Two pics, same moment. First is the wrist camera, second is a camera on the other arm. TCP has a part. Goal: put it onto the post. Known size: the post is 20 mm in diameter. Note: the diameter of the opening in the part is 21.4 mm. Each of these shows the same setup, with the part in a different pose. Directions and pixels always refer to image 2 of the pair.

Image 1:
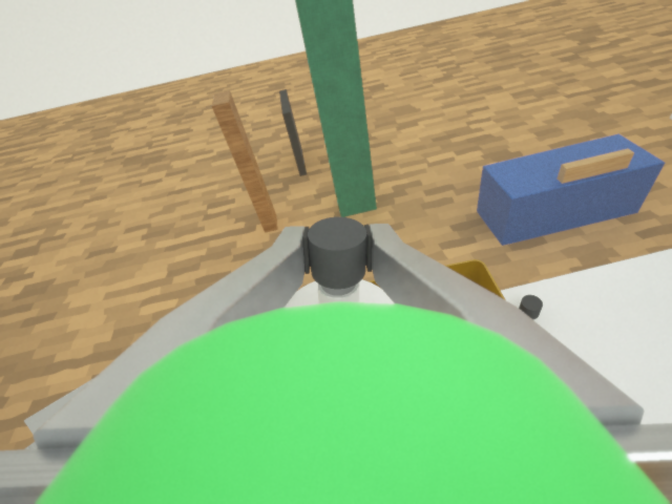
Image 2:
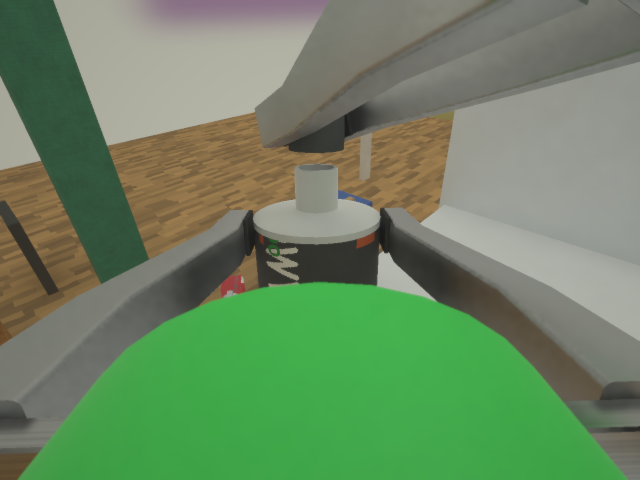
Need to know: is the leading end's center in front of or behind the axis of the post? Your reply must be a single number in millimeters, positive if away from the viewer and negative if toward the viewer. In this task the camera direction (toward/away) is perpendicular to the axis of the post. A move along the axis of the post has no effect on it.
0.1
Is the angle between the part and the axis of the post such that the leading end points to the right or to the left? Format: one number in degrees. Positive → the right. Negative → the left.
0
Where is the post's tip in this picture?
x=316, y=167
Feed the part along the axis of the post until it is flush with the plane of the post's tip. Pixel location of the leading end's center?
x=316, y=167
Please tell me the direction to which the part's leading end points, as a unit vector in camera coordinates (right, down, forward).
[0.00, 0.94, 0.35]

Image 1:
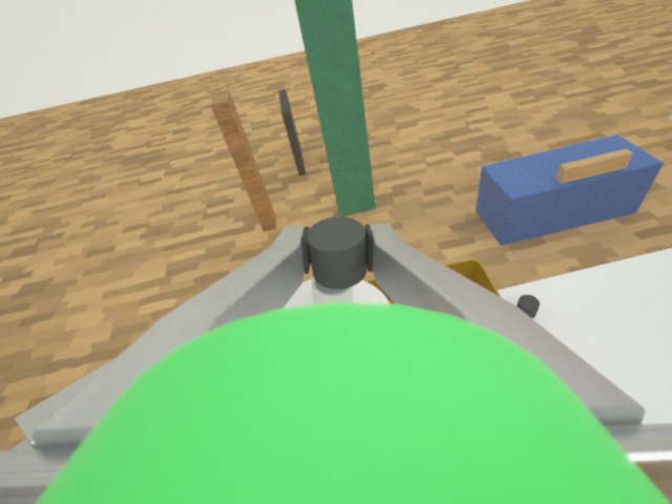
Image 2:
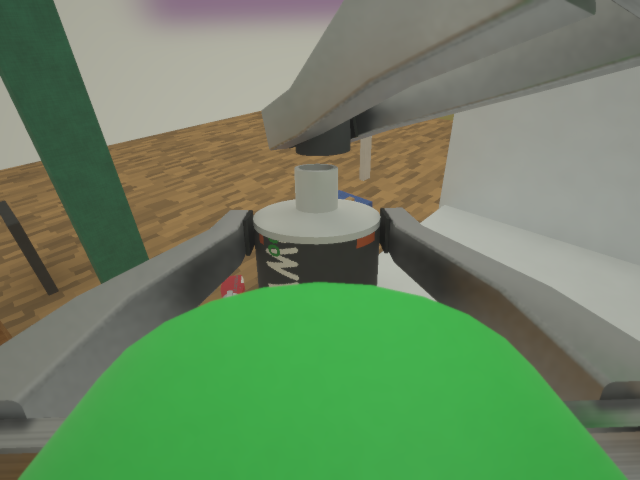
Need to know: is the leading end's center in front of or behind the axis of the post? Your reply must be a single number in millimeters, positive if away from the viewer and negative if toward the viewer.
2.1
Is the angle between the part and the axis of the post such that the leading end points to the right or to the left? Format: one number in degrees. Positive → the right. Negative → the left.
2
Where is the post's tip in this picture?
x=316, y=167
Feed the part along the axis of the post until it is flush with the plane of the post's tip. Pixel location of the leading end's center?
x=323, y=166
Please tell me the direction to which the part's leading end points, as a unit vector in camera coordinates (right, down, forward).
[0.04, 0.92, 0.40]

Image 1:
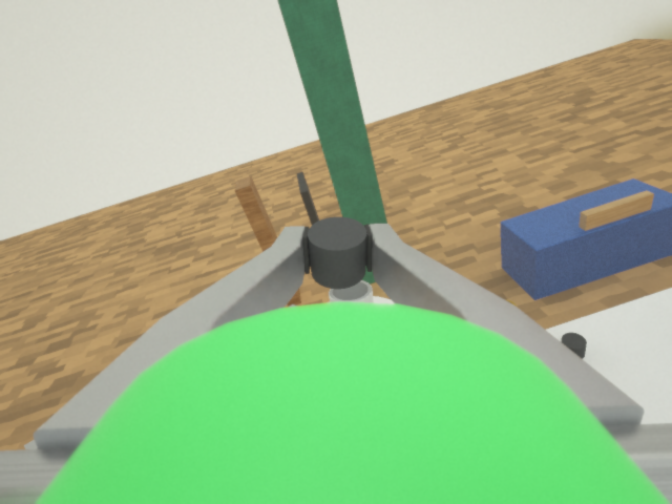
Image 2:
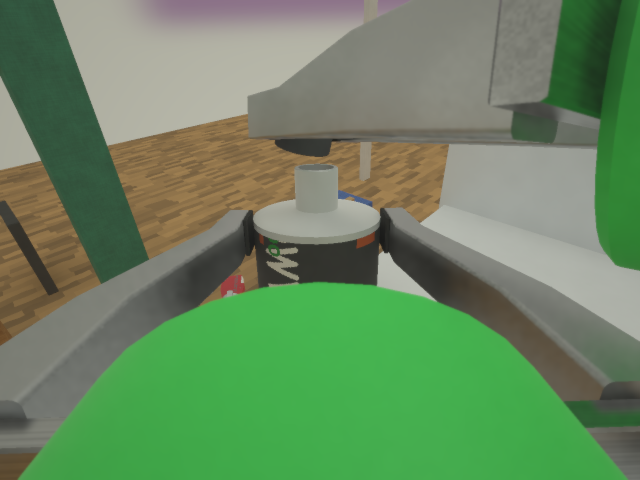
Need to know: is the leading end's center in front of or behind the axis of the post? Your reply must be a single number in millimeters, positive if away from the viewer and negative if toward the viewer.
0.9
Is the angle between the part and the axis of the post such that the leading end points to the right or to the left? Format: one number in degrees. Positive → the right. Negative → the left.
-12
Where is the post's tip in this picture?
x=316, y=167
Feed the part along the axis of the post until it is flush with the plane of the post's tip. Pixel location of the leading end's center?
x=302, y=166
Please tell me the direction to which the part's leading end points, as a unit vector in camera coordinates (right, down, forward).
[-0.21, 0.88, 0.43]

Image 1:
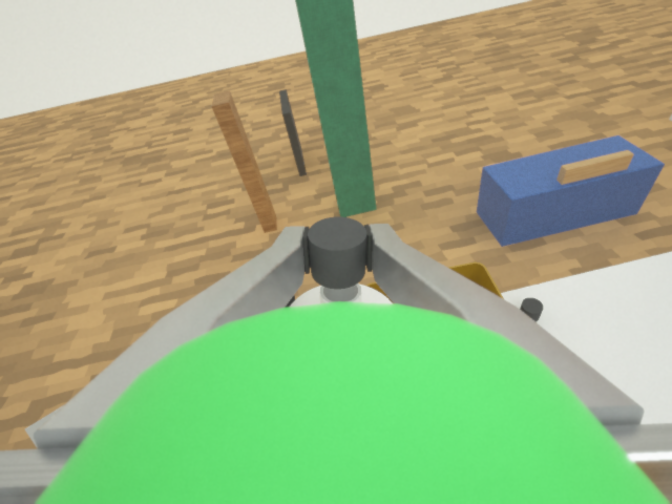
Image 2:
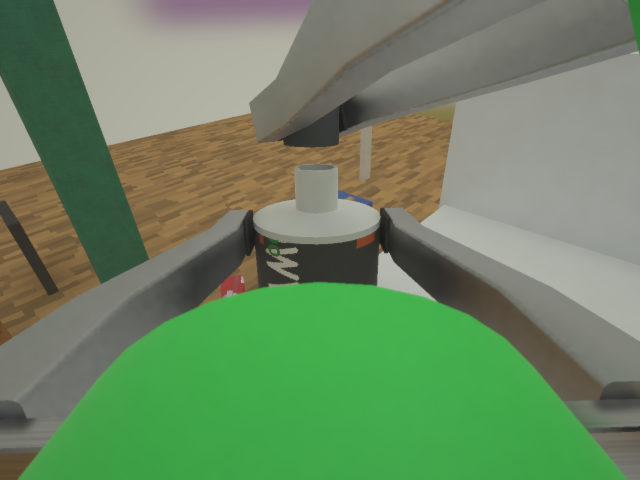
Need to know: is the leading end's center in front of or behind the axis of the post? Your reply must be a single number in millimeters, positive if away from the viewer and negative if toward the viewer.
1.3
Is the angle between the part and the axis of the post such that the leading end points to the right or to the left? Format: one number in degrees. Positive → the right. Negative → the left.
0
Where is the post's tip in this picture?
x=316, y=167
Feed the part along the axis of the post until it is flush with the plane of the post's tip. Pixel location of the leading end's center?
x=311, y=166
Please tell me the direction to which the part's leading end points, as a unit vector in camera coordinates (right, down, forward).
[0.00, 0.94, 0.35]
